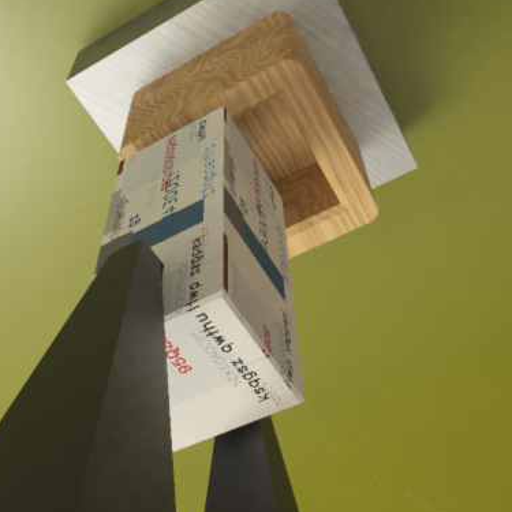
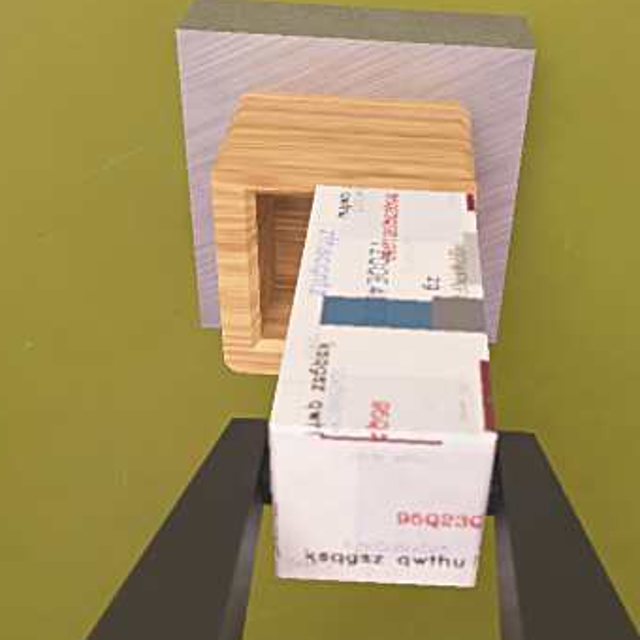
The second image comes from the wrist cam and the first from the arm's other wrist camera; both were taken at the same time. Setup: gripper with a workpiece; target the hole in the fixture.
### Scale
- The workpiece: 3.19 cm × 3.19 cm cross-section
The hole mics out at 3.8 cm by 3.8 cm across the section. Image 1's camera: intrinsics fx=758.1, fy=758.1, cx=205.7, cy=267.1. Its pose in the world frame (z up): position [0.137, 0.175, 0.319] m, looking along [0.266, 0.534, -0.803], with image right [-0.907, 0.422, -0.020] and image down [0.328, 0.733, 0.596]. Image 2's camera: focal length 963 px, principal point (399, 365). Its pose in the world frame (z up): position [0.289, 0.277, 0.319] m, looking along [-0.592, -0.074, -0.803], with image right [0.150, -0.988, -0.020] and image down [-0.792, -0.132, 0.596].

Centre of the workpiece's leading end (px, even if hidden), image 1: (202, 179)
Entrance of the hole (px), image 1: (250, 185)
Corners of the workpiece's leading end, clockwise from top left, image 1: (124, 161), (222, 108), (278, 196), (184, 242)
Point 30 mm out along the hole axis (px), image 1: (254, 247)
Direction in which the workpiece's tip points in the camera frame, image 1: [0.02, -0.60, 0.80]
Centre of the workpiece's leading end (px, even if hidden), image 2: (391, 255)
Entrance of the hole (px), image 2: (342, 279)
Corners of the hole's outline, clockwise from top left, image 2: (253, 197), (433, 207), (421, 352), (260, 344)
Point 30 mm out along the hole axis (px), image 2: (332, 358)
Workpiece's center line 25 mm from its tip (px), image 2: (388, 321)
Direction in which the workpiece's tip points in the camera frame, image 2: [0.02, -0.60, 0.80]
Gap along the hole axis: 4.4 mm
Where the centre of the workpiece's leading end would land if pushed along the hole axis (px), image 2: (392, 245)
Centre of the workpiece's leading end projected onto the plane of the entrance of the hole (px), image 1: (202, 171)
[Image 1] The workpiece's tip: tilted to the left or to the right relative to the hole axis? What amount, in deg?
0°
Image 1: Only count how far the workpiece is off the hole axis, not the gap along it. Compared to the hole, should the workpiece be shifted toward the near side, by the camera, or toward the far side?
Toward the far side, 4.8 mm.
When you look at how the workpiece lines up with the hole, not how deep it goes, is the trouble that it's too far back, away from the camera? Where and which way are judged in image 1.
No
